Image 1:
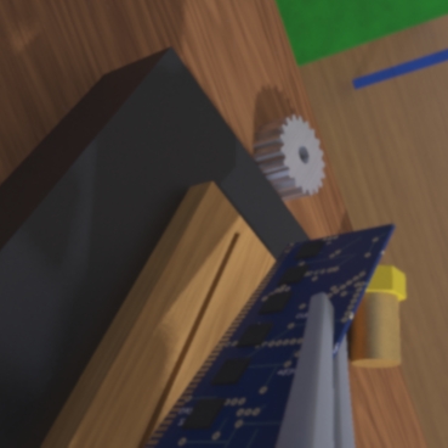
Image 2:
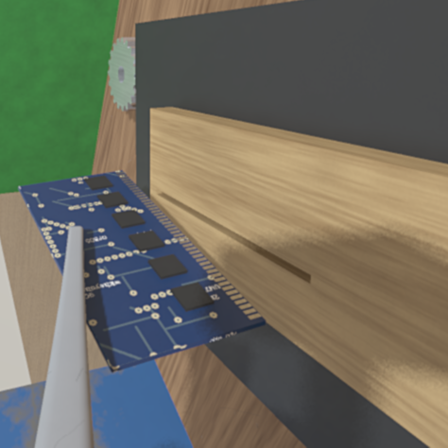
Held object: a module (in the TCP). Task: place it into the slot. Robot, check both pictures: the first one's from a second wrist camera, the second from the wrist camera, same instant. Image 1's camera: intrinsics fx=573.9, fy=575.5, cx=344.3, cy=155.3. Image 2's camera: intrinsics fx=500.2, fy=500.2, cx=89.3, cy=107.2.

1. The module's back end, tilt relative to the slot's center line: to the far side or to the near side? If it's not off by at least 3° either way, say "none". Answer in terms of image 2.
none
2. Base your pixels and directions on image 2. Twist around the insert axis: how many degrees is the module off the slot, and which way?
14°, clockwise
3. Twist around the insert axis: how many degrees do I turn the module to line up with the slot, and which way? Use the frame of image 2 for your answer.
14°, counterclockwise
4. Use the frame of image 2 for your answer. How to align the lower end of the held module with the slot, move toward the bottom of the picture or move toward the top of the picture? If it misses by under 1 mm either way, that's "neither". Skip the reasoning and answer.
neither
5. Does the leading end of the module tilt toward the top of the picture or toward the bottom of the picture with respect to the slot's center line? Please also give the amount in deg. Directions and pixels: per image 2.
Up, 3°
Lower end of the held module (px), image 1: (226, 333)
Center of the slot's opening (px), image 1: (190, 337)
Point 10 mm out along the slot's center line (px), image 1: (214, 334)
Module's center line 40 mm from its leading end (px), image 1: (333, 320)
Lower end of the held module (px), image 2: (177, 229)
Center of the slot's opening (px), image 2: (214, 224)
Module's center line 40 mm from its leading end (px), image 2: (70, 252)
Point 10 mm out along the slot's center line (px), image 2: (190, 228)
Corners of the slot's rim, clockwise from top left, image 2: (157, 189), (307, 272), (306, 282), (157, 194)
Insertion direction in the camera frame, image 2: [0.95, -0.05, 0.32]
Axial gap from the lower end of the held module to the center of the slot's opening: 14.9 mm
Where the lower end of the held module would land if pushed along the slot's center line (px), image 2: (214, 224)
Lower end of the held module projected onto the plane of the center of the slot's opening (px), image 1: (190, 337)
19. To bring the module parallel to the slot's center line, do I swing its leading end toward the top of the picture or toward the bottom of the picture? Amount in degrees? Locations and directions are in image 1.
0°
